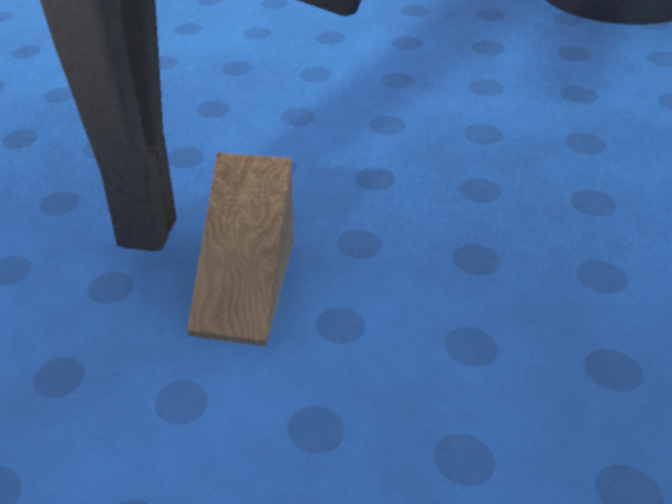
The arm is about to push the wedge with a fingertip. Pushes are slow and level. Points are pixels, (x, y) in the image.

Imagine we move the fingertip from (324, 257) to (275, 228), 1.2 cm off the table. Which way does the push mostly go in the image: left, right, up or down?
left

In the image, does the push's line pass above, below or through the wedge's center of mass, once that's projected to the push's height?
Above it

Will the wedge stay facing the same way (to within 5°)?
No.
